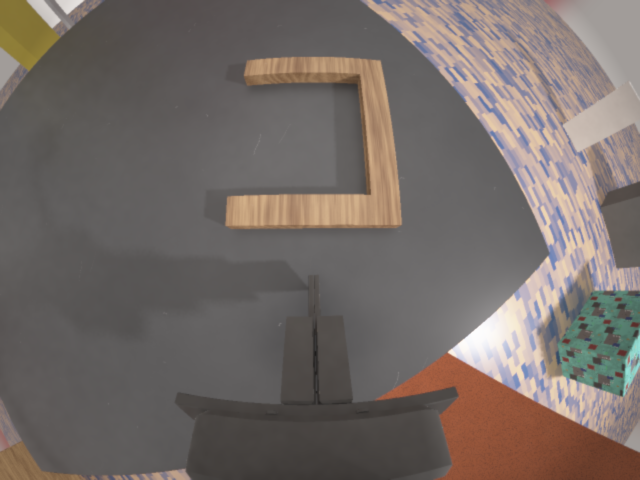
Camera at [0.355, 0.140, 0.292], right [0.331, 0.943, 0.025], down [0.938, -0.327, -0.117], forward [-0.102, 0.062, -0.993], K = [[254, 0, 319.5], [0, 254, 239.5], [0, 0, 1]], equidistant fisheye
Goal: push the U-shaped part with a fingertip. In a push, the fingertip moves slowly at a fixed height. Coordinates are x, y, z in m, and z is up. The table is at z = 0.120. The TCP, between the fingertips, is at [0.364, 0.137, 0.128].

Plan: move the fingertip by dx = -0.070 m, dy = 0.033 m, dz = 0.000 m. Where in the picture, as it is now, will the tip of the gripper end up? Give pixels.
[326, 169]

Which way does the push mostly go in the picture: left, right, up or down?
up

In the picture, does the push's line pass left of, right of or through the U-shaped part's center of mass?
Through it

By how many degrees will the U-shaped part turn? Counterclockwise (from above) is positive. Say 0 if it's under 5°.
0

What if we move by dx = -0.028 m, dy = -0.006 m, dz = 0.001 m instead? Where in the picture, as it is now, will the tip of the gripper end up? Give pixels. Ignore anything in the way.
[290, 246]

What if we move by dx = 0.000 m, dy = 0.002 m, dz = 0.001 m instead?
[316, 283]
